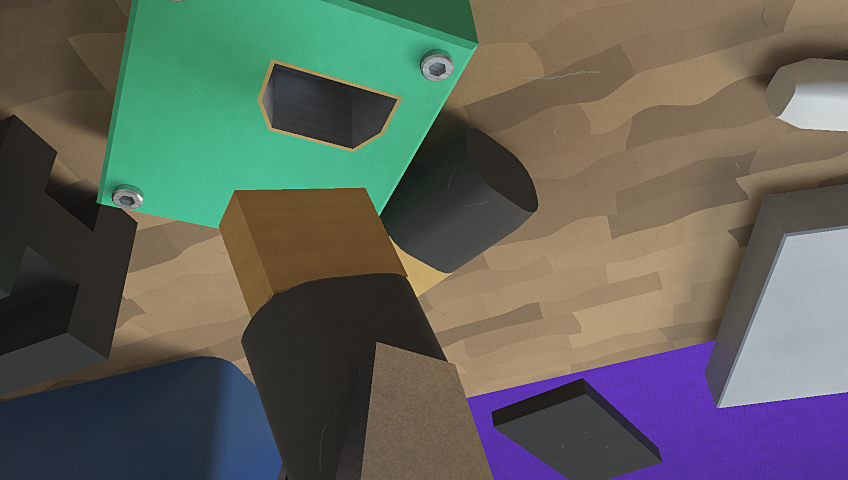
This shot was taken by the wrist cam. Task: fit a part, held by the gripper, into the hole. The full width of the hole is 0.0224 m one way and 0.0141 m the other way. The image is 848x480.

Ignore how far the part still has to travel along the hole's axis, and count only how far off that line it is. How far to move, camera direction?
1.3 mm away from the camera.
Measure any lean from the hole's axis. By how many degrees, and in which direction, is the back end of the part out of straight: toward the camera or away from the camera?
7°, away from the camera
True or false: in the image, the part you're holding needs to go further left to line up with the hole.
False
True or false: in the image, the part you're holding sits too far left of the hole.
True
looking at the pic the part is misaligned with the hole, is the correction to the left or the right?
to the right
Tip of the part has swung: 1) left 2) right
1
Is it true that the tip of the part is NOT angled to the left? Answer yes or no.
no
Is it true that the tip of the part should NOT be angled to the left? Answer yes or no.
yes
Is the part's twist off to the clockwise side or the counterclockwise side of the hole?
clockwise
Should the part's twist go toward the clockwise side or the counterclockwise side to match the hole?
counterclockwise
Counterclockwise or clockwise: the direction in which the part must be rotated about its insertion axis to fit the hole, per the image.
counterclockwise
